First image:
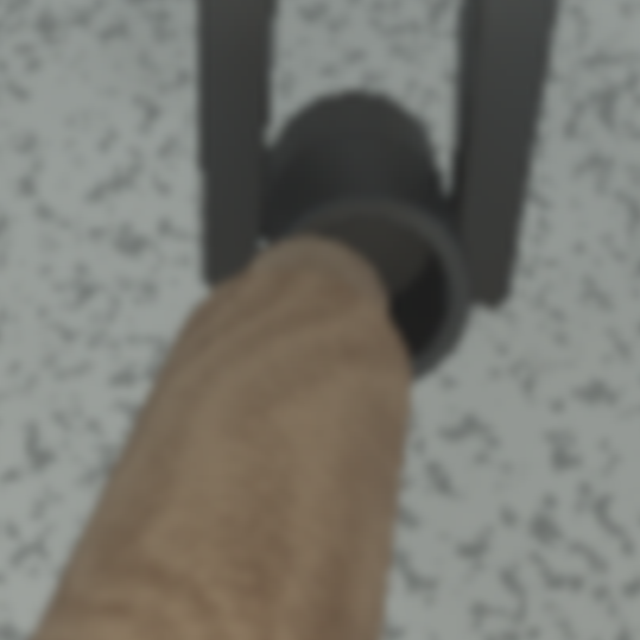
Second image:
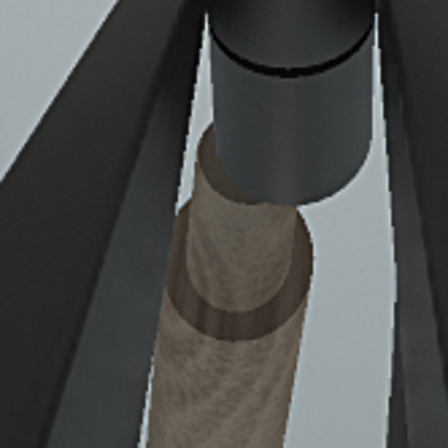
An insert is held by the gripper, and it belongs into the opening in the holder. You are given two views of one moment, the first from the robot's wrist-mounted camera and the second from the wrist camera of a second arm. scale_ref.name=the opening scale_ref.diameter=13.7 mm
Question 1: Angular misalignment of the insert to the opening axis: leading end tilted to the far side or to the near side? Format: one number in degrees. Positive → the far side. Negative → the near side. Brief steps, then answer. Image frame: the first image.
Leading end at (311, 308)
50 mm back along its center line: (221, 615)
If it were straight, that would be at (325, 629)
The difference has a component of 18.4 px to the near side
At about 15.95 px/mm, that's 18.4 / 15.95 = 1.2 mm
Its tail end leans asin(1.2 / 50) = 1° that way, so its leading end points to the far side
So: 1

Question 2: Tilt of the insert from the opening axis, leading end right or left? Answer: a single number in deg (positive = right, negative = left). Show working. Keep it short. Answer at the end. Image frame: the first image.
Leading end at (311, 308)
50 mm back along its center line: (221, 615)
If it were straight, that would be at (325, 629)
The difference has a component of 103.1 px left
At about 17.5 px/mm, that's 103.1 / 17.5 = 5.9 mm
Its tail end leans asin(5.9 / 50) = 7° that way, so its leading end points right
So: 7

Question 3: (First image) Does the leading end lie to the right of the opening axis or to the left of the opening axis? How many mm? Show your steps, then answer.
Leading end at (311, 308), opening at (368, 297)
Gap along the axis ≈ 3.4 mm
Pushed straight in, it lands at (310, 293)
Its miss has a component of 57.4 px left
Scale that way ≈ 11.73 px/mm
Offset = 57.4 / 11.73 = 4.9 mm
So: left, 4.9 mm

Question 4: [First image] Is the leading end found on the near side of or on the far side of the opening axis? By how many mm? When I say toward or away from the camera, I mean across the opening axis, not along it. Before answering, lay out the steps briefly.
The first image: leading end at (311, 308), opening at (368, 297)
The second image: leading end at (251, 152), opening at (293, 129)
Let g be the gap along the axis, d the offset away from the first image's camera, and s the offset to the right in the first image
s ≈ -4.9 mm
In the first image it looks 0.3 mm out along the axis: 0.36 g + 0.93 d + 0.04 s = 0.3
In the second image it looks 2.0 mm out along the axis: 0.63 g - 0.76 d + 0.15 s = 2.0
Solving: g = 3.4 mm, d = -0.8 mm
So: near side, 0.8 mm
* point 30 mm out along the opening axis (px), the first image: (388, 453)
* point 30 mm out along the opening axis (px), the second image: (296, 306)
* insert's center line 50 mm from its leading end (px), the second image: (216, 425)
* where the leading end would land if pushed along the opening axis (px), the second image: (250, 130)

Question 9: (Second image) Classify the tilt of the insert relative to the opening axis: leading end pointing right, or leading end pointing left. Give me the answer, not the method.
right

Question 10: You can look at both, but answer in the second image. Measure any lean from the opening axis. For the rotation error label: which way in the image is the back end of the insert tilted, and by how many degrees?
Left, 7°
